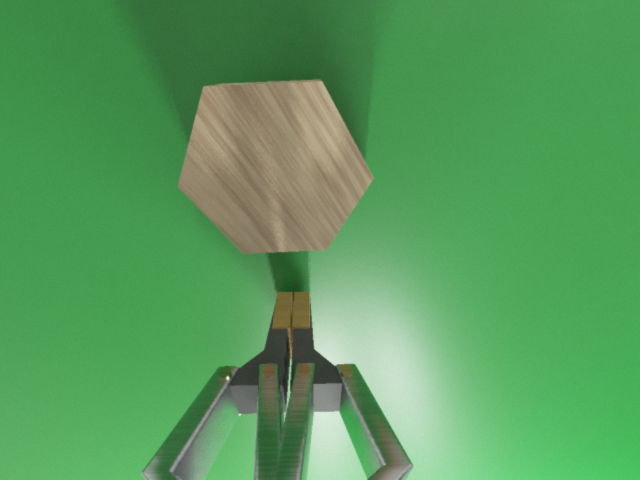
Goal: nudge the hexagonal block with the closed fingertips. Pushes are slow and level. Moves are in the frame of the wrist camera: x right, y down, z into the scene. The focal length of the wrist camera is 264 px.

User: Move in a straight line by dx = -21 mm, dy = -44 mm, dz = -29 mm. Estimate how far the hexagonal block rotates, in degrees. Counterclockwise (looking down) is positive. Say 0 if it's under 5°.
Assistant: -24
